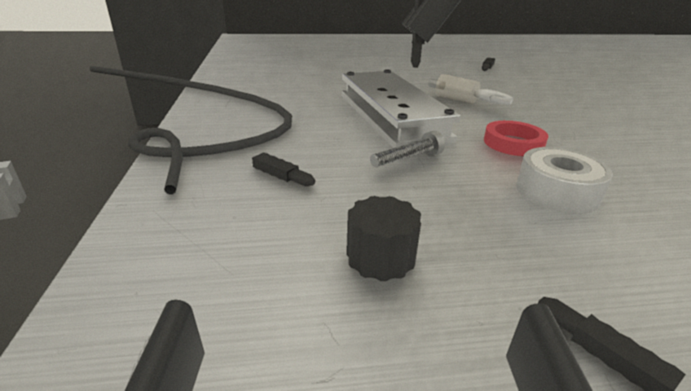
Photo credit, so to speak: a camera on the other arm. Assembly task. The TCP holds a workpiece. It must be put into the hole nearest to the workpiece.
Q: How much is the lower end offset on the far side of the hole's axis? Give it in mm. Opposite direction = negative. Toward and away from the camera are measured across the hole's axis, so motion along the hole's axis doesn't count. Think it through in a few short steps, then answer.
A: Lower end at (415, 67), hole at (404, 105)
Gap along the axis ≈ 24.7 mm
Pushed straight in, it lands at (411, 104)
Its miss has a component of 2.1 px away from the camera
Scale that way ≈ 0.47 px/mm
Offset = 2.1 / 0.47 = 4.5 mm
Final answer: 4.5
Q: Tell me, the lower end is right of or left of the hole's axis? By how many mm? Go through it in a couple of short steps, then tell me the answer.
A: Lower end at (415, 67), hole at (404, 105)
Gap along the axis ≈ 24.7 mm
Pushed straight in, it lands at (411, 104)
Its miss has a component of 7.2 px right
Scale that way ≈ 1.48 px/mm
Offset = 7.2 / 1.48 = 4.9 mm
Final answer: 4.9 mm right
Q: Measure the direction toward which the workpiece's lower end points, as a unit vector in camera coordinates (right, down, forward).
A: [-0.03, 0.91, 0.41]
